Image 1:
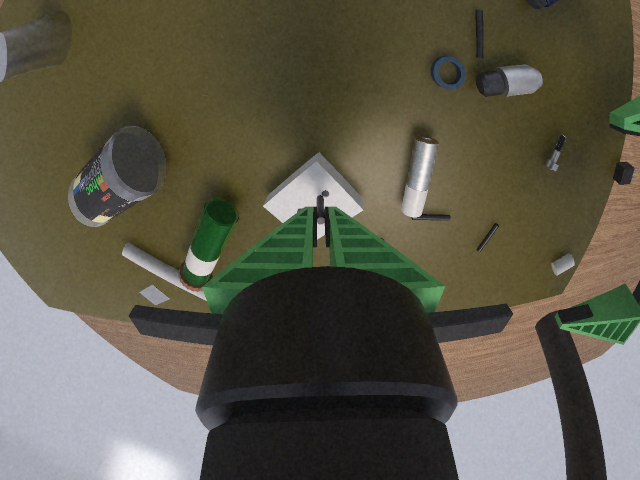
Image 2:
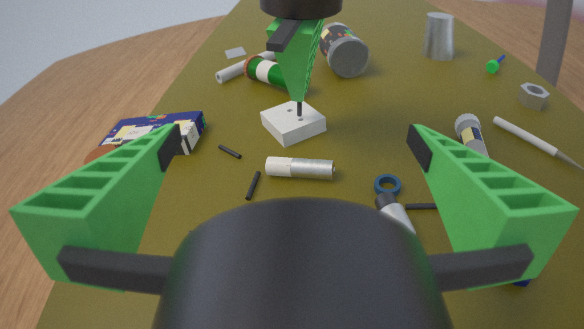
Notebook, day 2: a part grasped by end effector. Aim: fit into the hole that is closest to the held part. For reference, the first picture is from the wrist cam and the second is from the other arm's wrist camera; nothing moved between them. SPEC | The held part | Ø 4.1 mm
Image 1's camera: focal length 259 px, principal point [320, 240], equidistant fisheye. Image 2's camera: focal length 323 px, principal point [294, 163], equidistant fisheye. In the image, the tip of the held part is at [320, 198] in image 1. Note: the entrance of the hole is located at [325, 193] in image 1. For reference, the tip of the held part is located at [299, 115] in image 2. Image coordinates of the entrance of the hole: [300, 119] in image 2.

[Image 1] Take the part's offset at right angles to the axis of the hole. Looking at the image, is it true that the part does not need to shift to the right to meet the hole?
No
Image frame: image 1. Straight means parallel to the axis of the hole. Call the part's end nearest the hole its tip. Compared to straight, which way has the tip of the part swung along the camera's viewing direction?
Away from the camera
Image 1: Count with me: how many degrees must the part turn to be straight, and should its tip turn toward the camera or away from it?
10 degrees, toward the camera.
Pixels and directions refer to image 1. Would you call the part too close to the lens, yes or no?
No
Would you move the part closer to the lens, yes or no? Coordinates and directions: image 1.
Yes
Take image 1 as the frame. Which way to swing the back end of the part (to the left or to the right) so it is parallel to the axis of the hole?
left
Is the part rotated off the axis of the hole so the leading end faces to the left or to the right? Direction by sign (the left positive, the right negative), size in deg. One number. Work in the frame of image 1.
5
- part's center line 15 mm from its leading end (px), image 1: [320, 209]
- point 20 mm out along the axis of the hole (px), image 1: [322, 213]
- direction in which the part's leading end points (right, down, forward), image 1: [-0.01, -0.54, 0.84]
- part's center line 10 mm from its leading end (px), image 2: [299, 105]
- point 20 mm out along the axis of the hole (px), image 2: [298, 99]
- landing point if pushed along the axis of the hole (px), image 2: [299, 117]
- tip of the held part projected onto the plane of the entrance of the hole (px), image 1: [320, 195]
